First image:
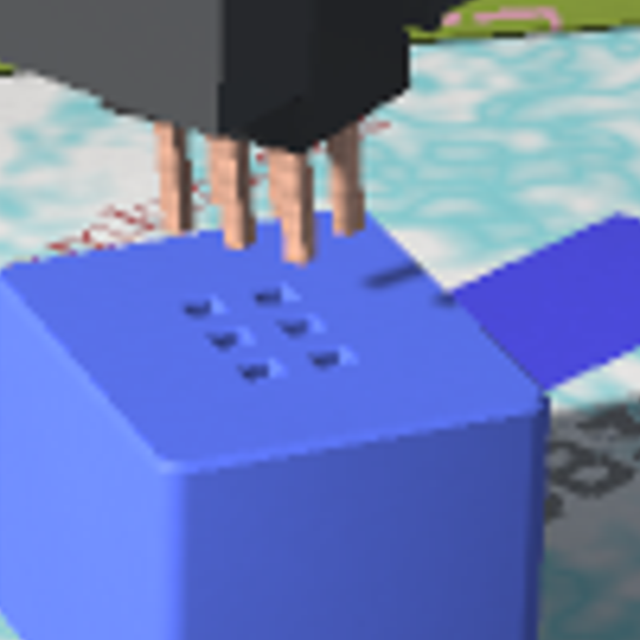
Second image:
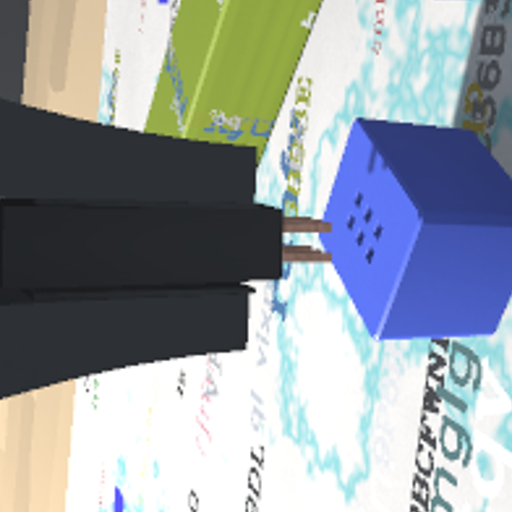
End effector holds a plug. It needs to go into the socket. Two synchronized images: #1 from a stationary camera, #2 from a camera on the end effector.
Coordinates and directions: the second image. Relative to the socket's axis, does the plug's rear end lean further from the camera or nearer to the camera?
Further
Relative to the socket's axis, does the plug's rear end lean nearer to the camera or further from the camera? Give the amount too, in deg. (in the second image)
5° further
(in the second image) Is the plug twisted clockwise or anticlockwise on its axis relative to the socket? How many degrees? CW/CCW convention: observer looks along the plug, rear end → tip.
30° anticlockwise
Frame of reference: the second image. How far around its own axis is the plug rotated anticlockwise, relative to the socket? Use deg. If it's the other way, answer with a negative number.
30
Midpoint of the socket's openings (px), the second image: x=363, y=225
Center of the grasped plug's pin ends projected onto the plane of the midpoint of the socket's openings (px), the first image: x=260, y=349
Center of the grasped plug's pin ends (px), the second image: x=320, y=239
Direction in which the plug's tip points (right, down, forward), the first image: [0.13, 0.83, 0.54]
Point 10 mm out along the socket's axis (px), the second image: x=285, y=223
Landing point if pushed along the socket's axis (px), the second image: x=366, y=240
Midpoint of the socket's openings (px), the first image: x=265, y=330
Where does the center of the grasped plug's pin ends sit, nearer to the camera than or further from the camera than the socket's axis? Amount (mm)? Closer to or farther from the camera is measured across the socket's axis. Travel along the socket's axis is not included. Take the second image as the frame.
1 mm nearer
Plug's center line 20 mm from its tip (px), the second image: x=141, y=240
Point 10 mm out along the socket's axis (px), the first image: x=271, y=128
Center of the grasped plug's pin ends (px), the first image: x=264, y=229
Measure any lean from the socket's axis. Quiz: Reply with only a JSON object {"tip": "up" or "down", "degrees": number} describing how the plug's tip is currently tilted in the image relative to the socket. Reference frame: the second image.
{"tip": "up", "degrees": 2}
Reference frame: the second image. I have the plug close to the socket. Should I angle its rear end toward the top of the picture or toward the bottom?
Top
